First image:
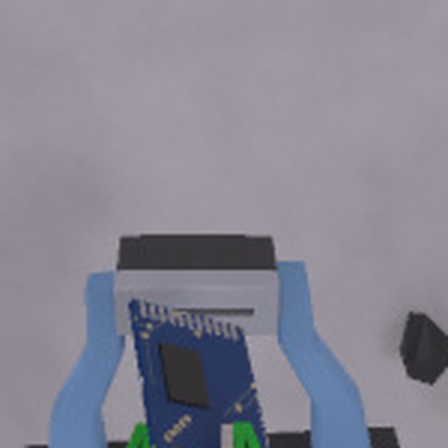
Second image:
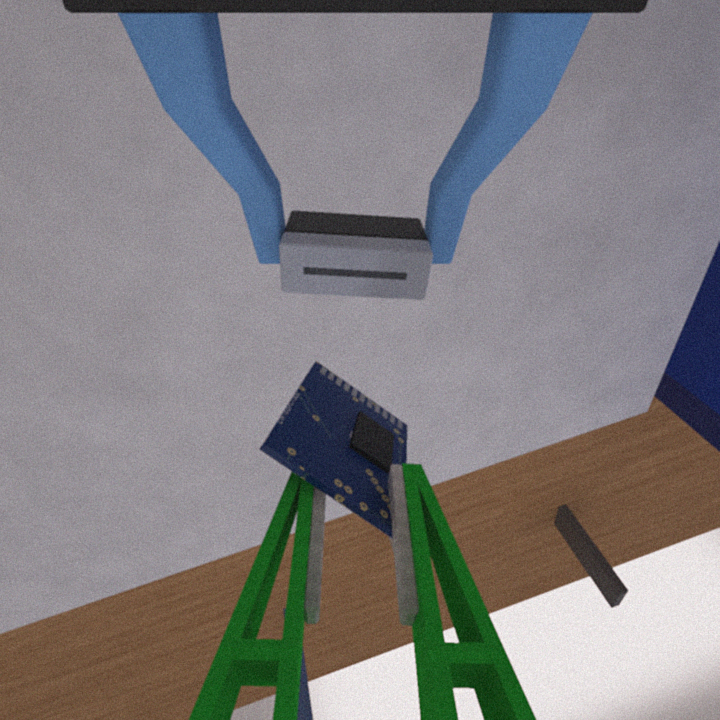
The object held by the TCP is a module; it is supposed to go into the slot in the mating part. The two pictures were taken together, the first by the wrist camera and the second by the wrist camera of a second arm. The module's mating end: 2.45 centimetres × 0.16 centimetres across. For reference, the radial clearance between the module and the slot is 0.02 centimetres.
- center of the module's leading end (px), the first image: (186, 314)
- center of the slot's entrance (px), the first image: (196, 312)
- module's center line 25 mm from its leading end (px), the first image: (208, 426)
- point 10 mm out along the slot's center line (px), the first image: (197, 339)
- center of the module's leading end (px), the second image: (360, 395)
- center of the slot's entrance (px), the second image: (355, 273)
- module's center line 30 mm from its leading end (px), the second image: (337, 478)
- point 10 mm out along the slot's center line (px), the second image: (355, 294)
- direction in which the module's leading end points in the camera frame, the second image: [0.13, -0.34, 0.93]
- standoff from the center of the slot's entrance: 24.7 mm
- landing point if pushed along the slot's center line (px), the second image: (358, 331)
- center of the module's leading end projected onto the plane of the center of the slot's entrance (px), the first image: (187, 247)

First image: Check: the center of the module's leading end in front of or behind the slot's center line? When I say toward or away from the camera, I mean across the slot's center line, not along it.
in front

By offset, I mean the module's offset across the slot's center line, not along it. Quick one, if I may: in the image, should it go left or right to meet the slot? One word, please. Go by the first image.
right

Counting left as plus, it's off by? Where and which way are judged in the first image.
2.0 mm

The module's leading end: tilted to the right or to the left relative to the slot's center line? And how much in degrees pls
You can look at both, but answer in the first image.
left, 9 deg

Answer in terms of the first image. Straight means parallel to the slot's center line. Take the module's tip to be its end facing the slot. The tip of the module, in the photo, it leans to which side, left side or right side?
left

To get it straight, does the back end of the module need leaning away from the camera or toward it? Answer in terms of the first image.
Toward the camera

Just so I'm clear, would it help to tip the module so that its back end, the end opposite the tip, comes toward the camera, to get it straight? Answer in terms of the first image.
Yes

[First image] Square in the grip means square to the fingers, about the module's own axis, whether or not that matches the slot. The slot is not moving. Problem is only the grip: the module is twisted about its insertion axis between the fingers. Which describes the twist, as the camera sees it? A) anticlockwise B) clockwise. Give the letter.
B

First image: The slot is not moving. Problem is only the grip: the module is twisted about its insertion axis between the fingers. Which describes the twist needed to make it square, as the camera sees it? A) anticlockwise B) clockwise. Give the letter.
A

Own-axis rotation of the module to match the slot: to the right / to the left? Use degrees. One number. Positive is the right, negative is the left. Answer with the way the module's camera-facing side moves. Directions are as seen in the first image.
-30
